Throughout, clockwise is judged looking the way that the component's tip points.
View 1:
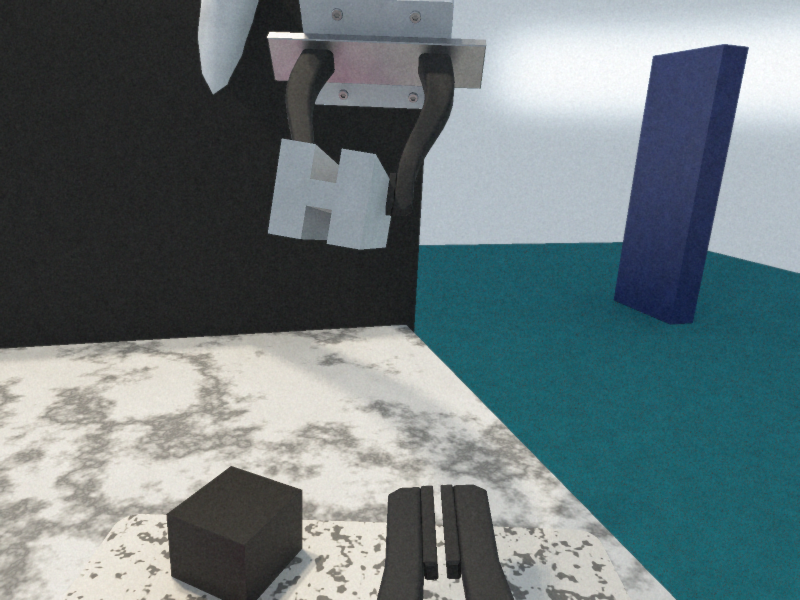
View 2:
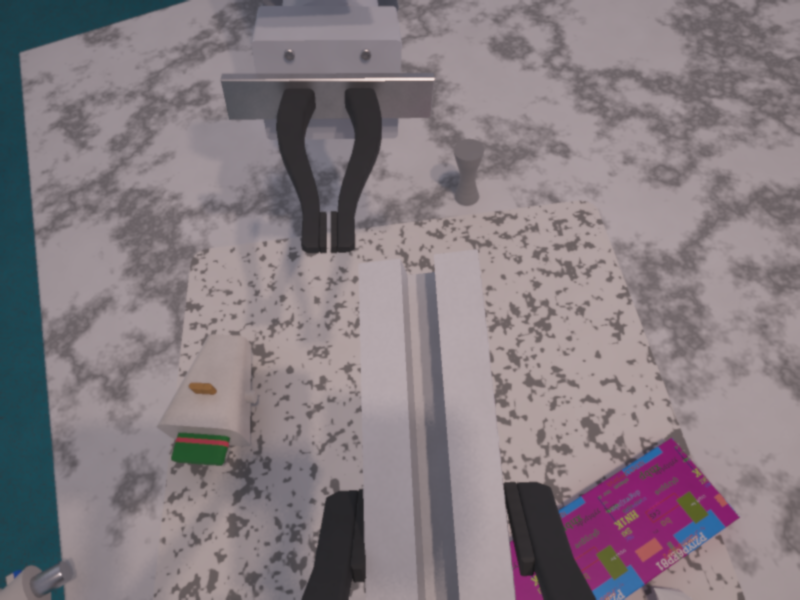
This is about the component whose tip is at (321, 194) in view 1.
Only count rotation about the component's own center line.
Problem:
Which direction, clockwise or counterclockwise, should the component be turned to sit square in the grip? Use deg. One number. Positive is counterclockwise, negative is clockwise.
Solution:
-7
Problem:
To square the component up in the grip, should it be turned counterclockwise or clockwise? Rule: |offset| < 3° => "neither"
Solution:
clockwise
